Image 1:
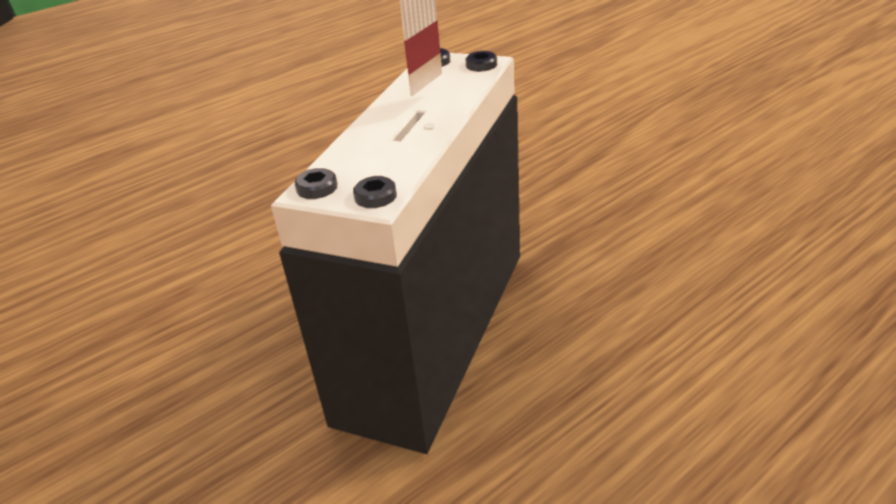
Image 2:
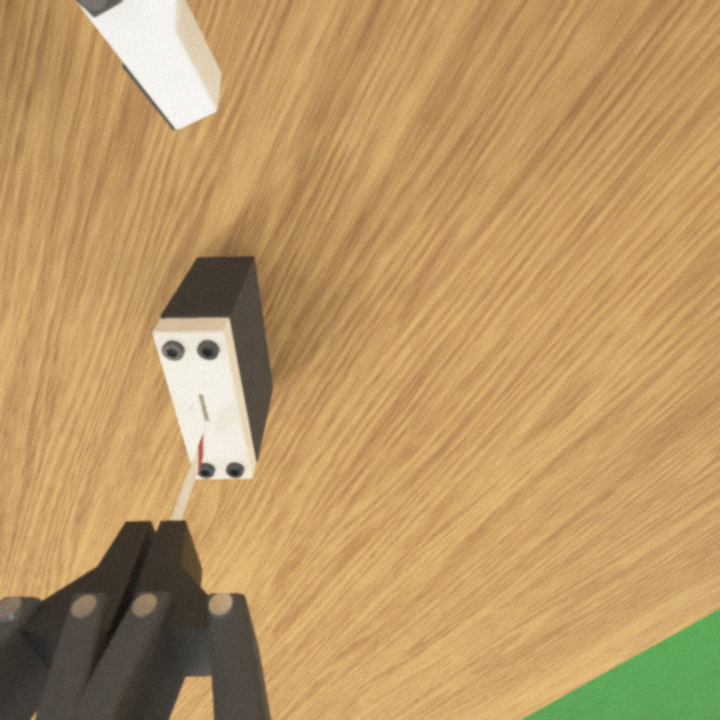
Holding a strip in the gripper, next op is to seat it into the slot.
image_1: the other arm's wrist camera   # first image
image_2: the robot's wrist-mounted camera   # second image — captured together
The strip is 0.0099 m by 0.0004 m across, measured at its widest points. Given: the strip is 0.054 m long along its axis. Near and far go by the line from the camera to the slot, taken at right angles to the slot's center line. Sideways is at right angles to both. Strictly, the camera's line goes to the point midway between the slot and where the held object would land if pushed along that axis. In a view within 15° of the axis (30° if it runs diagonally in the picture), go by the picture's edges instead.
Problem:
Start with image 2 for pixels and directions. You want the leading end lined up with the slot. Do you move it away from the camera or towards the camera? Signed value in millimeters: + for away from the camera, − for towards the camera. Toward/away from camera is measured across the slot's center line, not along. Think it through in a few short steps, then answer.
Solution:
Image 2: leading end at [205, 437], slot at [203, 408]
Image 1: leading end at [426, 84], slot at [408, 125]
Let g be the gap along the axis, d the offset away from image 2's camera, and s the offset to the right in image 2
s ≈ 3.6 mm
In image 2 it looks 8.3 mm out along the axis: 0.68 g + 0.73 d - 0.01 s = 8.3
In image 1 it looks 4.0 mm across the axis (right is positive): 0.78 d - 0.63 s = 4.0
Solving: g = 3.6 mm, d = 8.0 mm
Answer: -8.0
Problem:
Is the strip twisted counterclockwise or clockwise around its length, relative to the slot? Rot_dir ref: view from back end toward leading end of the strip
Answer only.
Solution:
clockwise
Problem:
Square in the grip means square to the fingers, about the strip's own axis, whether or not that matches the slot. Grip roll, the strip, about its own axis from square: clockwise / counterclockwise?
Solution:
clockwise
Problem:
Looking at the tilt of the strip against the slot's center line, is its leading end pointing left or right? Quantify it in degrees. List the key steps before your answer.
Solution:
Leading end at [205, 437]
30 mm back along its center line: [177, 515]
If it were straight, that would be at [178, 515]
The difference has a component of 1.3 px left
At about 3.88 px/mm, that's 1.3 / 3.88 = 0.3 mm
Its back end leans asin(0.3 / 30) = 1° that way, so its leading end points right
Answer: right, 1°
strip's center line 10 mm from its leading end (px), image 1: [421, 29]
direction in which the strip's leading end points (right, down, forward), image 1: [0.08, 0.79, 0.61]
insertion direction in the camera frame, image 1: [0.08, 0.80, 0.60]
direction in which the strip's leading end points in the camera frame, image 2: [0.00, -0.56, 0.83]
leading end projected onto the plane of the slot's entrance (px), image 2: [208, 429]
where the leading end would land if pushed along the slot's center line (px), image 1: [428, 103]
